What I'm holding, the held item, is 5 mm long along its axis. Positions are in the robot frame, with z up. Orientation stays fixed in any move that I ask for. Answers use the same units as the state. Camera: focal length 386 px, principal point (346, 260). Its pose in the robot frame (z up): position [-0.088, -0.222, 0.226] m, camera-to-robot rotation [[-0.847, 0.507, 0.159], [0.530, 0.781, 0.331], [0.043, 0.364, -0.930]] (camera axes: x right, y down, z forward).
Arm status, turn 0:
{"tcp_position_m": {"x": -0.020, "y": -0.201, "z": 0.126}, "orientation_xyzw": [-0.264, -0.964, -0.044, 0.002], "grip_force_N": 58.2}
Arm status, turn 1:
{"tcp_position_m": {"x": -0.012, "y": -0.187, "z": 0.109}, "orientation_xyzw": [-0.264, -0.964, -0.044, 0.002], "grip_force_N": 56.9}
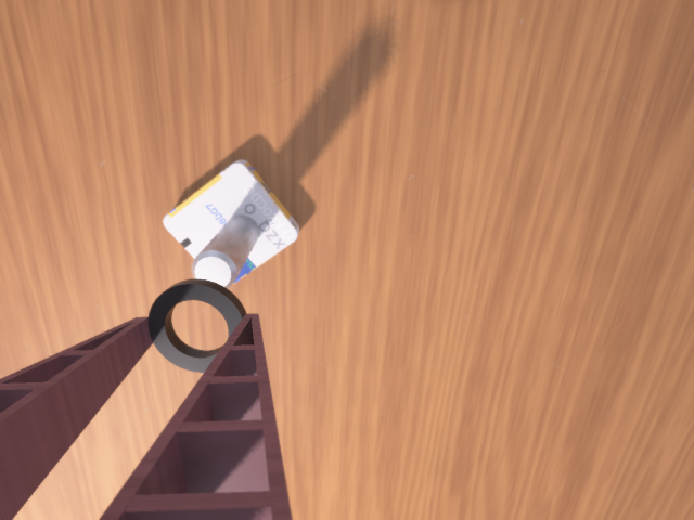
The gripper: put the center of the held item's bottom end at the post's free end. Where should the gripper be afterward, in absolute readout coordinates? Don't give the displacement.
{"x": -0.012, "y": -0.194, "z": 0.079}

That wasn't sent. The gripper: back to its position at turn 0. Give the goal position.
{"x": -0.020, "y": -0.201, "z": 0.126}
